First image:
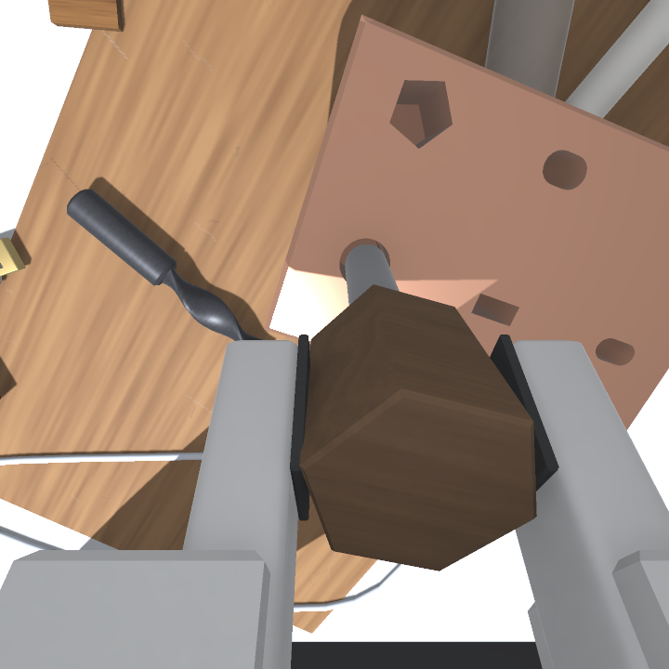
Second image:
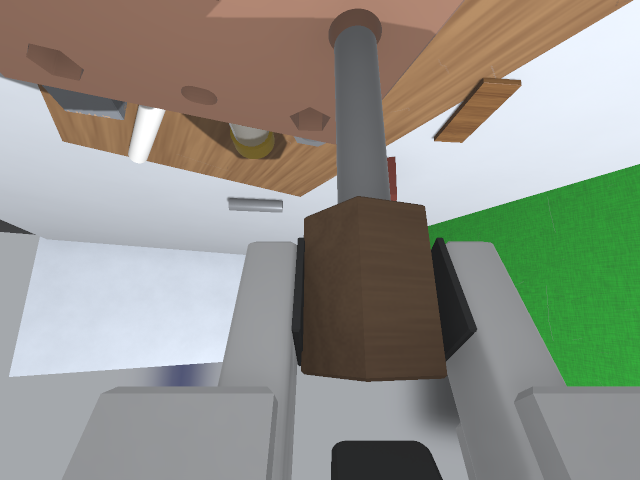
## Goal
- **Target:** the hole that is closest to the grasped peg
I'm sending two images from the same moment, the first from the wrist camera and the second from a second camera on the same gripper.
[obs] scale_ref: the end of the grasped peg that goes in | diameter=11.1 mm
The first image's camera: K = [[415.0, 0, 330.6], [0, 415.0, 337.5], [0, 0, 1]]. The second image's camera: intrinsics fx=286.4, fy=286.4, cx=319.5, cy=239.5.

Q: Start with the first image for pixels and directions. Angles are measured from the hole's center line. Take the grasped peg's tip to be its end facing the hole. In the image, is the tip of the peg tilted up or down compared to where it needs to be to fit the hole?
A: up
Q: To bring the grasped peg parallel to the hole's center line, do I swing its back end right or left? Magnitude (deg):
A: 1 degree right
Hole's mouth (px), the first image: (364, 264)
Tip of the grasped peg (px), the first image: (365, 264)
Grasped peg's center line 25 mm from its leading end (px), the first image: (374, 299)
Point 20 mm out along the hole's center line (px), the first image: (372, 279)
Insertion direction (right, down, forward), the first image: [-0.02, -0.34, 0.94]
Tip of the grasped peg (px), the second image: (355, 47)
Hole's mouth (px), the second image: (354, 34)
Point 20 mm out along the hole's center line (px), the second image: (355, 101)
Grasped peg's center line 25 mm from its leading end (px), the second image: (359, 124)
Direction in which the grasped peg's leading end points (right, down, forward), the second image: [0.00, -0.95, 0.33]
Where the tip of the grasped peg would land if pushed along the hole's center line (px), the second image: (355, 36)
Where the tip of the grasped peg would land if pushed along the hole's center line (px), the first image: (364, 262)
